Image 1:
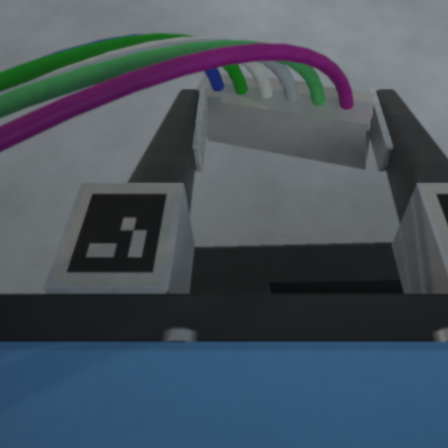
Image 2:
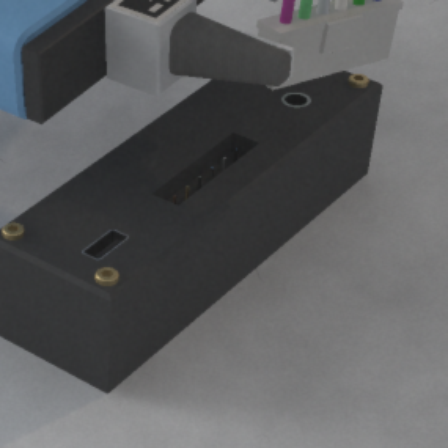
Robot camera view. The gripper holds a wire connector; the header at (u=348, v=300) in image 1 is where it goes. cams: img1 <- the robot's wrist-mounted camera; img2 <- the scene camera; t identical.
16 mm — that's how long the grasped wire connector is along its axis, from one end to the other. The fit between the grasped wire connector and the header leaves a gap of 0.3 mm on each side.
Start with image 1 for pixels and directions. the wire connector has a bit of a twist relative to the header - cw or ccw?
cw
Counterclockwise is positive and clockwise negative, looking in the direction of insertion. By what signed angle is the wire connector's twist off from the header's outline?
-18°
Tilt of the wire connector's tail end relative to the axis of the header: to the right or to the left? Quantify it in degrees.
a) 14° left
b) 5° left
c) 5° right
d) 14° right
b
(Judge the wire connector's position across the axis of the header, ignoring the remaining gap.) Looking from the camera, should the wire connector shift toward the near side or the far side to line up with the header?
Near side
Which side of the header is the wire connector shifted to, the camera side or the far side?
The far side, 21.0 mm.
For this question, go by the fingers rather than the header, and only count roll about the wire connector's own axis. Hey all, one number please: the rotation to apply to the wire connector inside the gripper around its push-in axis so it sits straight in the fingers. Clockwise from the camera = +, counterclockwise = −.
-19°
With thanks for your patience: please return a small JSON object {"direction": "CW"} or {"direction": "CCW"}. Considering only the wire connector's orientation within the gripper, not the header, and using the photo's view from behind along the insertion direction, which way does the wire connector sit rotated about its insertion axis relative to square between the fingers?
{"direction": "CW"}
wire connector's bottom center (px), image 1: [286, 141]
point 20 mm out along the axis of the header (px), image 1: [355, 262]
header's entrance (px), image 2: [206, 167]
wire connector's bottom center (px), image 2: [320, 68]
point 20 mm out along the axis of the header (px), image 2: [211, 105]
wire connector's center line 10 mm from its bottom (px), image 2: [327, 32]
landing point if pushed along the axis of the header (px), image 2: [305, 175]
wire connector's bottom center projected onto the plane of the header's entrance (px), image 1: [288, 213]
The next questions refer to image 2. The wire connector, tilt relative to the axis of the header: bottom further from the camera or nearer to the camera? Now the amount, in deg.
nearer, 4°
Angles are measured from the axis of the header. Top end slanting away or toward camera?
away
